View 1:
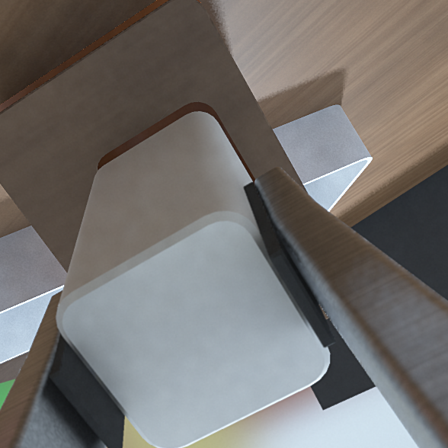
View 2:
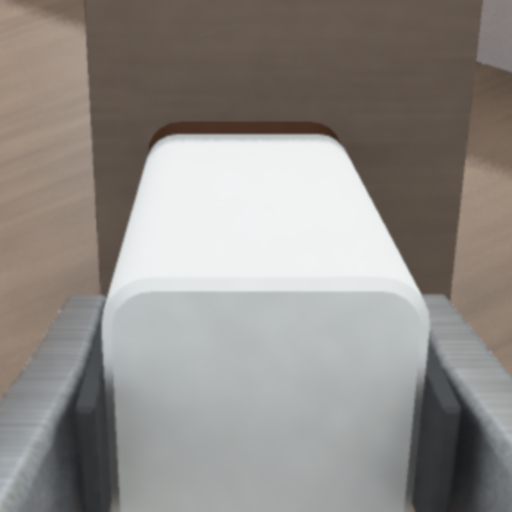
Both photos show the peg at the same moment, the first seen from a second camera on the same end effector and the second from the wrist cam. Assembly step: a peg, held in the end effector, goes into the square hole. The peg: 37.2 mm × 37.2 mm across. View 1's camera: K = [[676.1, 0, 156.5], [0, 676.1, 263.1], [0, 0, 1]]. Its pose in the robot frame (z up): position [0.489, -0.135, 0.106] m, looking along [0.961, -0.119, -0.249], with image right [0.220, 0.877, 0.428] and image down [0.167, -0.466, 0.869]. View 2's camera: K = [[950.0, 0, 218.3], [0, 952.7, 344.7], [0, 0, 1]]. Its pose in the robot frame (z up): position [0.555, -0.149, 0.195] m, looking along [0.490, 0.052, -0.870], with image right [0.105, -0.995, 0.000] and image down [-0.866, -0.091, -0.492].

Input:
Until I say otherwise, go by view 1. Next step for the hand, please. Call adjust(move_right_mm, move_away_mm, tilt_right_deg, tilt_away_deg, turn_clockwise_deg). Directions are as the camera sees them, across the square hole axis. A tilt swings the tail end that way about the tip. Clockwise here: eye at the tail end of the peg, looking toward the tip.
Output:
adjust(0.2, -0.1, 0, 0, 0)
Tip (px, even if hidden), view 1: (181,197)
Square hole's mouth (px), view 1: (180,186)
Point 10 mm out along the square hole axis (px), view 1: (181,197)
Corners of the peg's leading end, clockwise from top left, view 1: (91,177), (204,107), (268,216), (160,277)
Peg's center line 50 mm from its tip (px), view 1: (188,277)
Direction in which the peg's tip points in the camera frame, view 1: [0.00, -0.42, 0.91]
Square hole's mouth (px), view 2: (244,217)
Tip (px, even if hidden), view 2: (246,231)
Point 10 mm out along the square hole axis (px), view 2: (245,232)
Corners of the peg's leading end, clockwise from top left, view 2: (152,139), (342,139), (333,315), (157,315)
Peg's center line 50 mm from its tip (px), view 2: (256,339)
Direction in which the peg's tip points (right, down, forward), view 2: [0.00, -0.42, 0.91]
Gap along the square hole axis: 9.0 mm
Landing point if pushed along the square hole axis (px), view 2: (245,217)
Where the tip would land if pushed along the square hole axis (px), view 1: (179,186)
